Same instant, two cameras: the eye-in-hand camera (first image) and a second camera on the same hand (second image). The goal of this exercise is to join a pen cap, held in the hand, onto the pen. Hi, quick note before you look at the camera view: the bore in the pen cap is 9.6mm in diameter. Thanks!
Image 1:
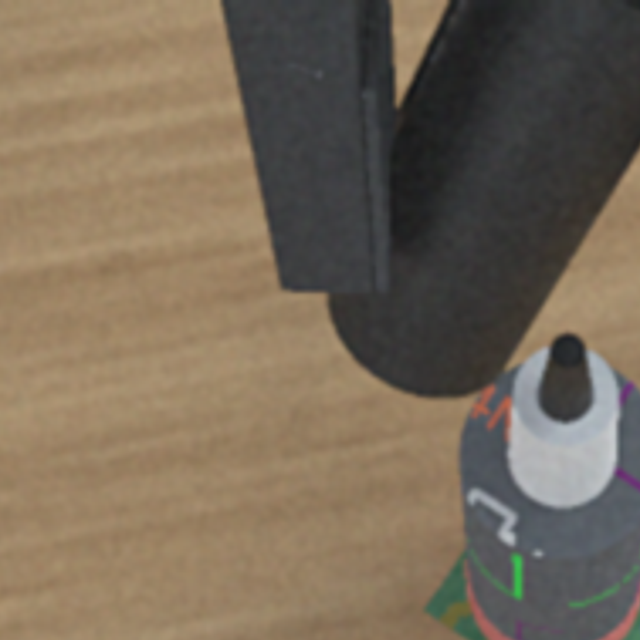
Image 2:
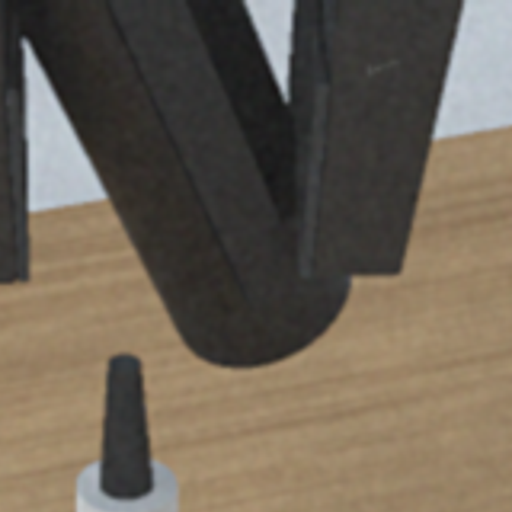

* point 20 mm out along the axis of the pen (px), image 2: (119, 98)

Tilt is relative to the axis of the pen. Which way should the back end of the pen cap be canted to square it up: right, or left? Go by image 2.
It should be canted right.
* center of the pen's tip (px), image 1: (568, 350)
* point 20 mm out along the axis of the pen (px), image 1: (574, 247)
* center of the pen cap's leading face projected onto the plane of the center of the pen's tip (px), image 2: (261, 363)
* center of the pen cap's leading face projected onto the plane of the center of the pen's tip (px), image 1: (423, 342)
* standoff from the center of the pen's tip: 0.54 cm
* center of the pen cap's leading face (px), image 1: (420, 316)
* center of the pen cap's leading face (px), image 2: (263, 295)
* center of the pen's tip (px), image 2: (124, 363)

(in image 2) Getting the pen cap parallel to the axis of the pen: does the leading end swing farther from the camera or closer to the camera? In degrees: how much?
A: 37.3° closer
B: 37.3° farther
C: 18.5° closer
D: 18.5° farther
C
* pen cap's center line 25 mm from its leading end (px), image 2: (143, 34)

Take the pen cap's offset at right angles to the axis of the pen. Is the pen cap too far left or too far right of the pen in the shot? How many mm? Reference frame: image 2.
Right, 9.9 mm

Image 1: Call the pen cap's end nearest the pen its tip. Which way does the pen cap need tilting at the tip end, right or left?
Right

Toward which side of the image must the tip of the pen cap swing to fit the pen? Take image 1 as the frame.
Right

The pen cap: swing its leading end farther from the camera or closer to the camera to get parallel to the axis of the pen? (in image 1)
farther

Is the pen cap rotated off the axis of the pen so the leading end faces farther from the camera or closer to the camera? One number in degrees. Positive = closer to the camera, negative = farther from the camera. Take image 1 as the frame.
+16.7
